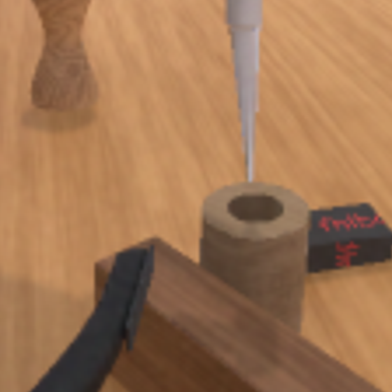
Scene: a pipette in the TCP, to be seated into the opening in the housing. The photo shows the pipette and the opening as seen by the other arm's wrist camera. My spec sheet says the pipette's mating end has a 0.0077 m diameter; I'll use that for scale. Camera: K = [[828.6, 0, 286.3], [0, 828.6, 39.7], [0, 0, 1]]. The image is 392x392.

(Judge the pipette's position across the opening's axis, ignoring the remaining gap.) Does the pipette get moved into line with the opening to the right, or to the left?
right

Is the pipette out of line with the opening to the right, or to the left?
left

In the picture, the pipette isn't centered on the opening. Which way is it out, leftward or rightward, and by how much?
Leftward, 2 mm

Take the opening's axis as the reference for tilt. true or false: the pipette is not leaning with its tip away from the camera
true

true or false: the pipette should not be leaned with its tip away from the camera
false

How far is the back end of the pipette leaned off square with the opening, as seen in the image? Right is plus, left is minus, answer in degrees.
-5°

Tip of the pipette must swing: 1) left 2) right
1

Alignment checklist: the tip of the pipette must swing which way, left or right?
left
